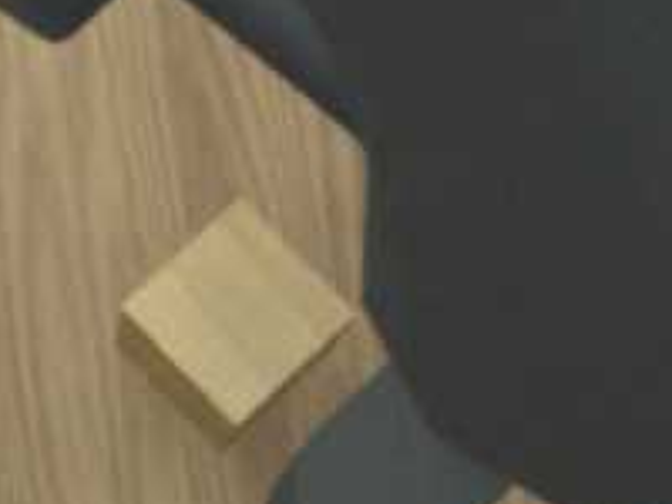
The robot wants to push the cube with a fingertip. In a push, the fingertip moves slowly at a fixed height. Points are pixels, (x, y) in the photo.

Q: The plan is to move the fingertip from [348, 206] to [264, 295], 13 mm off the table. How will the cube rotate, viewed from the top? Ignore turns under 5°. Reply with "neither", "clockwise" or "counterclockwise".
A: neither
